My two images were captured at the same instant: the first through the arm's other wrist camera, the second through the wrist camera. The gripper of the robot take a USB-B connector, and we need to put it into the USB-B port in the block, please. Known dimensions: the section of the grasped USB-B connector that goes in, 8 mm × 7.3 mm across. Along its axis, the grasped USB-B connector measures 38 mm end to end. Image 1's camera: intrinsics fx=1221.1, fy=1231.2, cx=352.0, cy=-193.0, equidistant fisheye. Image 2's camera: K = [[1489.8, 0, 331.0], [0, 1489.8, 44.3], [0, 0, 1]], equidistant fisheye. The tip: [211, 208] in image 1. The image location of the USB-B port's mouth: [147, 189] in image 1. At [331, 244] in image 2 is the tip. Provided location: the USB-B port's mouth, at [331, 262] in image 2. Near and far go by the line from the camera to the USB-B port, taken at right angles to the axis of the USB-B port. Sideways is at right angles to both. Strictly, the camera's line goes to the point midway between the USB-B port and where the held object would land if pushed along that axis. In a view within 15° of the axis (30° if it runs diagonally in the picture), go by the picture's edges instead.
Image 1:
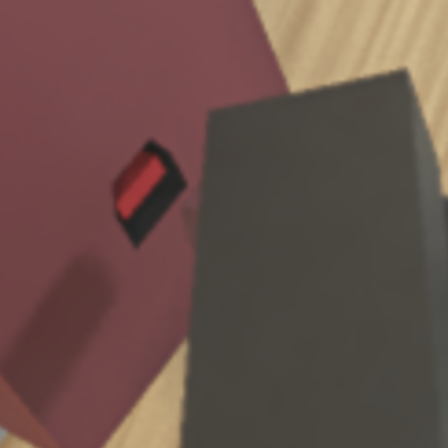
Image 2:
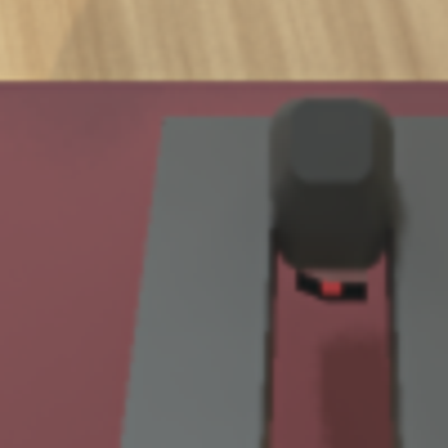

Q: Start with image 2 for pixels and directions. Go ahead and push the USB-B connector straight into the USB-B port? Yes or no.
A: Yes. It's lined up and straight, so push it straight in.
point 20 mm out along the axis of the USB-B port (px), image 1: [323, 247]
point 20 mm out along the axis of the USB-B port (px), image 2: [331, 218]
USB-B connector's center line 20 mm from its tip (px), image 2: [331, 195]
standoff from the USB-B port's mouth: 7.6 mm
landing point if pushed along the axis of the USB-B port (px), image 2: [331, 260]
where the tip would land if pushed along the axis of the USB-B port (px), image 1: [148, 187]
